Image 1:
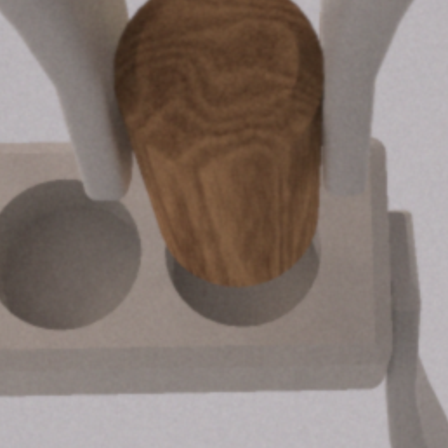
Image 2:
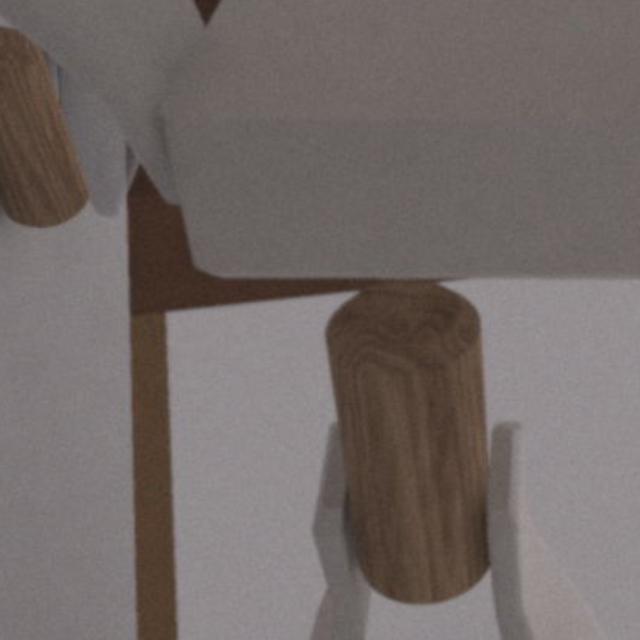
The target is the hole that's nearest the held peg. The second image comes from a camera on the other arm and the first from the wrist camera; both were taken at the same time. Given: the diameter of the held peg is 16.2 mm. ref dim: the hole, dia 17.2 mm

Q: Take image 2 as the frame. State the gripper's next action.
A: It's lined up and straight, so slide it straight in.
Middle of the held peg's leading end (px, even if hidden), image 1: [239, 214]
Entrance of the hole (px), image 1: [243, 250]
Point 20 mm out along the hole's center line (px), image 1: [234, 192]
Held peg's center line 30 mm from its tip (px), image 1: [223, 102]
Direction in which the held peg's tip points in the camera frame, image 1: [0.00, 0.23, 0.97]
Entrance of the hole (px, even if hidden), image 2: [391, 215]
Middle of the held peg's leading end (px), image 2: [401, 312]
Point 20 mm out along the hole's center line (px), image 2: [408, 373]
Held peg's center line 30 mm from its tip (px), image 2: [422, 516]
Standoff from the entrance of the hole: 12.0 mm
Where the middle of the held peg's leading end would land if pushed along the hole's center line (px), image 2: [391, 213]
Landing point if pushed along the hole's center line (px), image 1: [243, 247]
